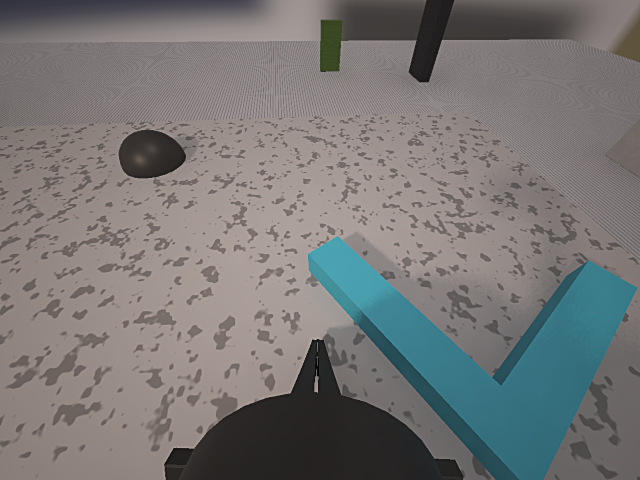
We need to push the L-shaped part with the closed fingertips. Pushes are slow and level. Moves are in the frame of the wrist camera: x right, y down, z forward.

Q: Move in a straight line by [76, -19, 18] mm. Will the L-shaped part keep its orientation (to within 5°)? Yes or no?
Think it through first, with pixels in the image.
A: The push goes from [317, 347] to [431, 308].
In the image, it goes mostly right.
The center of mass is at [475, 334].
The push's line passes above the center of mass.
Pushing right, above the center of mass, turns it clockwise.
Answer: No

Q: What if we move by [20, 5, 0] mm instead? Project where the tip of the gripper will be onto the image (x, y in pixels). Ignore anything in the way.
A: [350, 355]
